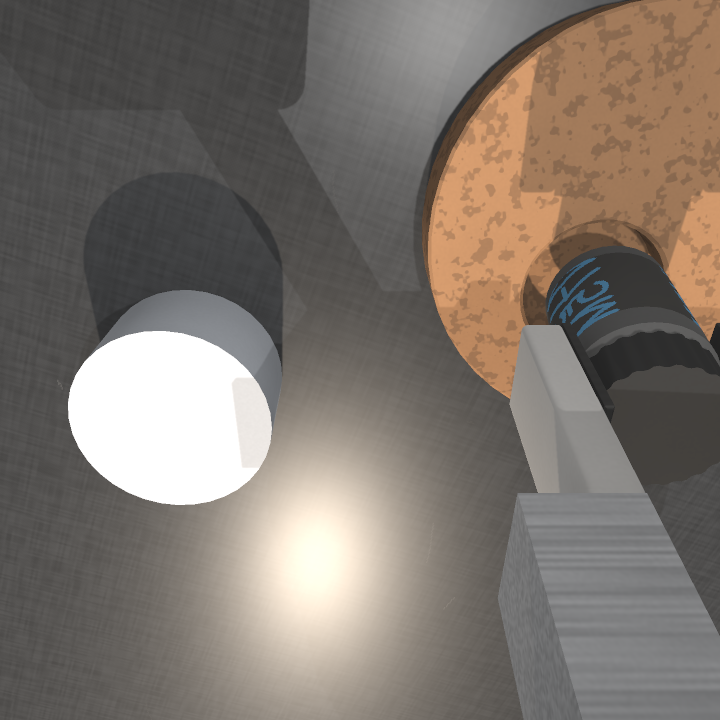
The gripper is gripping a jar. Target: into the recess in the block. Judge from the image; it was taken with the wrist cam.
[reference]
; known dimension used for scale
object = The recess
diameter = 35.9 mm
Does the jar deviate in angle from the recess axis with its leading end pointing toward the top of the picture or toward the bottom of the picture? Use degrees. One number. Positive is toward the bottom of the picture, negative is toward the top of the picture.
-6
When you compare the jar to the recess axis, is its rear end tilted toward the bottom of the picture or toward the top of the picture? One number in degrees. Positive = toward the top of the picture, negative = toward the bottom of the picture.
-6
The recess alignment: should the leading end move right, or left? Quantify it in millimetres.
left, 2 mm
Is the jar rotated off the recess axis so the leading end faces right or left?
right
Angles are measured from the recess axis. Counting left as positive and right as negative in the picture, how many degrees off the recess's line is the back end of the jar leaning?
7°
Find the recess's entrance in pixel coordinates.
(594, 293)
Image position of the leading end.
(604, 297)
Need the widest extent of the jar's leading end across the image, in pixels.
108 px
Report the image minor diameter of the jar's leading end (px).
88 px
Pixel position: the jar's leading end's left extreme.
(553, 294)
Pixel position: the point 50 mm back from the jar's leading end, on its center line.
(655, 416)
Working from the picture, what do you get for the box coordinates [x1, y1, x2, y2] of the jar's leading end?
[552, 250, 658, 340]
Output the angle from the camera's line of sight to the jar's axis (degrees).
29 degrees
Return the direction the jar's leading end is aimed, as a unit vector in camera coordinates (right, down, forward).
[0.12, -0.54, 0.83]
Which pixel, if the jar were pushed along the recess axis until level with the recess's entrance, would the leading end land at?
(600, 293)
